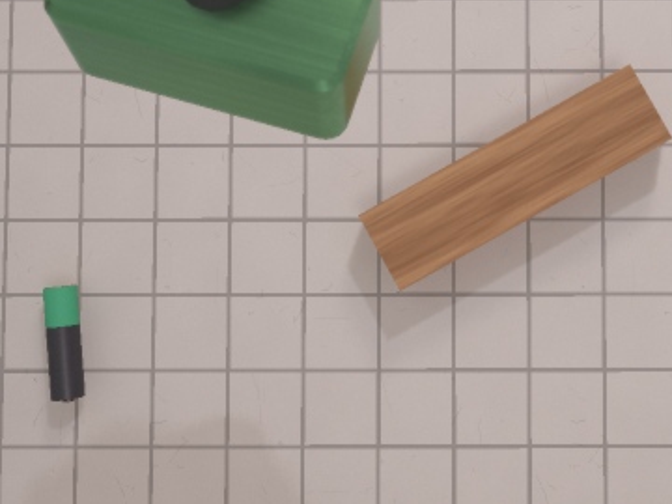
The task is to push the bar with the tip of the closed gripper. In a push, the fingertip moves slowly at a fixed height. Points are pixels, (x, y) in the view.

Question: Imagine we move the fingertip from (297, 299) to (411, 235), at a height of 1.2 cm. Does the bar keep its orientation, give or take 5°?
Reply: Yes
